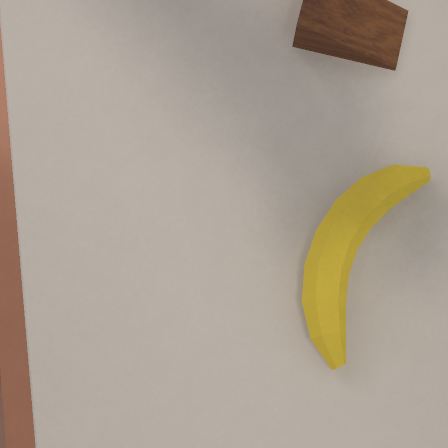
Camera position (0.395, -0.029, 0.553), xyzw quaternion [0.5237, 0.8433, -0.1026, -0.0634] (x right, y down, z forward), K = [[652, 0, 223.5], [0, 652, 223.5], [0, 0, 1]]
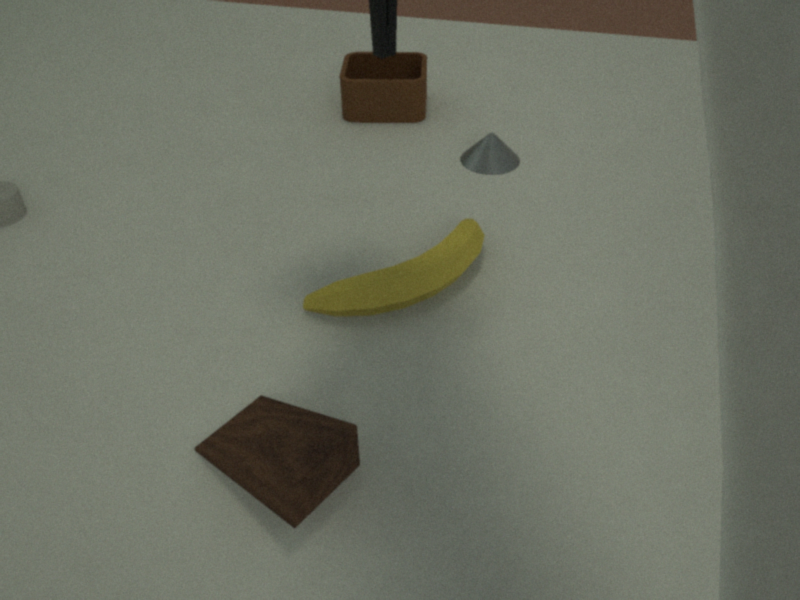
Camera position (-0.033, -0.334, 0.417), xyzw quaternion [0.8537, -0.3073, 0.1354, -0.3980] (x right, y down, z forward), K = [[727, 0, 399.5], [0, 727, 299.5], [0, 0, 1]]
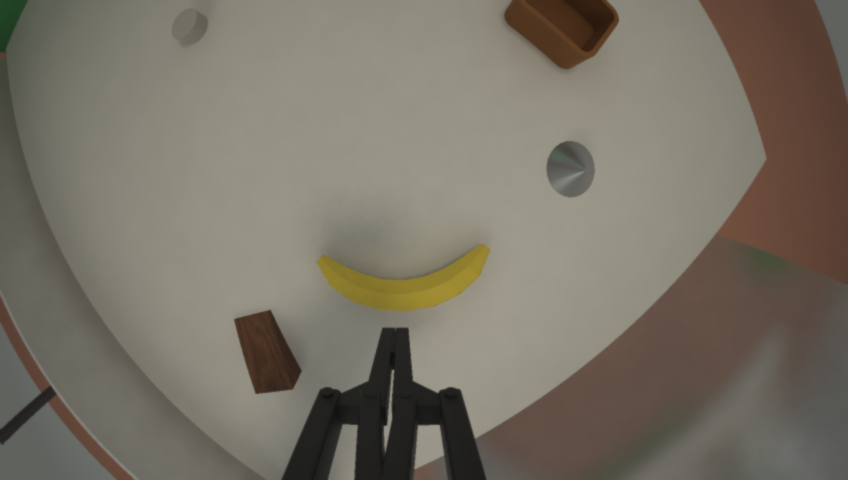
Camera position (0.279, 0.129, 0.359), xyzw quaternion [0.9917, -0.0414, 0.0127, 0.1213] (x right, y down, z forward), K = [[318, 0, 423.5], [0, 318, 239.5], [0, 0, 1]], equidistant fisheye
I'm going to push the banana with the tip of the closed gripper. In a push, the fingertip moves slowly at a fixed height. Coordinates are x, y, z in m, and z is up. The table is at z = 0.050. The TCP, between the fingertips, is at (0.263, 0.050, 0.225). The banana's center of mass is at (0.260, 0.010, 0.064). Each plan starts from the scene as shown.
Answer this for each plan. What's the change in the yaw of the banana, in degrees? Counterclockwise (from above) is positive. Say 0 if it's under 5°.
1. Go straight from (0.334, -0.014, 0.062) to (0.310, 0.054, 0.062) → 34
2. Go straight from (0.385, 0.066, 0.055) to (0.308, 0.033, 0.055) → 0
